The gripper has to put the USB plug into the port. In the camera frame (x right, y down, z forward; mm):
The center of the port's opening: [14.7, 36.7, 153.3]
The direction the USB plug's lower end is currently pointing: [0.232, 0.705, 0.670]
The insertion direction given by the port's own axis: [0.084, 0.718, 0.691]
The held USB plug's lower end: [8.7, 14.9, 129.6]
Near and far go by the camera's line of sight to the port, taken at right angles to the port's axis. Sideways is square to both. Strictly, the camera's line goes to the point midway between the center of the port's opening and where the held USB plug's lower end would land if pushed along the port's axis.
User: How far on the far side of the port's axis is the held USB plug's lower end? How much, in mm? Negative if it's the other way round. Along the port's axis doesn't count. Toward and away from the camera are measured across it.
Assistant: -2
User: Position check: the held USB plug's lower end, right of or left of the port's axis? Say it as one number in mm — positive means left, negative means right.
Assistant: 3
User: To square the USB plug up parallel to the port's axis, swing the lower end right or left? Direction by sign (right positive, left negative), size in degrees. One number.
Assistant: -9
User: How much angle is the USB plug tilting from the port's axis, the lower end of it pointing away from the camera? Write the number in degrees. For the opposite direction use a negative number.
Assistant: 0
